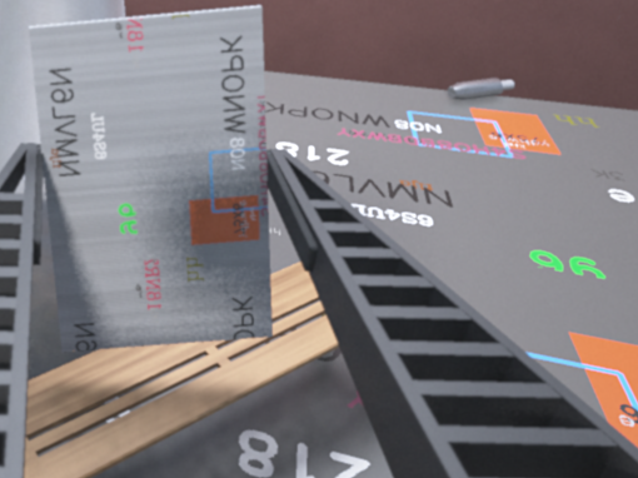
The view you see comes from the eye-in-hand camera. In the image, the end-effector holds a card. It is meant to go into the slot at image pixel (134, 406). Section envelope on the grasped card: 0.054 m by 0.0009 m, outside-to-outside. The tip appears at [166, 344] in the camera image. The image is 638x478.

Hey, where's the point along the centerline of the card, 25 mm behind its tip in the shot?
[160, 255]
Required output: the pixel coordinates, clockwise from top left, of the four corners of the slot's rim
[37, 450], [215, 363], [220, 367], [40, 456]
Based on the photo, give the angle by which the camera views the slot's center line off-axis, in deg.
43
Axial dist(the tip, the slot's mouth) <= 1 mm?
No
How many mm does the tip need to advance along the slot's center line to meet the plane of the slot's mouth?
10.2 mm
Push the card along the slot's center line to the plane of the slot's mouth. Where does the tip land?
[165, 374]
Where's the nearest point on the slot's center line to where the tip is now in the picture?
[135, 374]
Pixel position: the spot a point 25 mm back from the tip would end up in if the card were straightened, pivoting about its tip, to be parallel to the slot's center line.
[169, 263]
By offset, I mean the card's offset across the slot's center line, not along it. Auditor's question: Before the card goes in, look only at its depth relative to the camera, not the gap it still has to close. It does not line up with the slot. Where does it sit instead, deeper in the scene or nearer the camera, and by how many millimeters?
Deeper in the scene, 11.1 mm
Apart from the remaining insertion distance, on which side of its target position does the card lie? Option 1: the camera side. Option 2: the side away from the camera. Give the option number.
2
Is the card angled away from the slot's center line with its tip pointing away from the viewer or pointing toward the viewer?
Toward
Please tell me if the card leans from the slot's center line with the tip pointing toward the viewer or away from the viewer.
Toward
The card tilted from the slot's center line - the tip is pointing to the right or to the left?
Right
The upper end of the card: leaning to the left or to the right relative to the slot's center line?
Left
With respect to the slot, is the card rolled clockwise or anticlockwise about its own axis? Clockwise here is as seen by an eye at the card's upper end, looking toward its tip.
Clockwise
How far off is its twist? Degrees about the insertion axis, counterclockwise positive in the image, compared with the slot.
-29
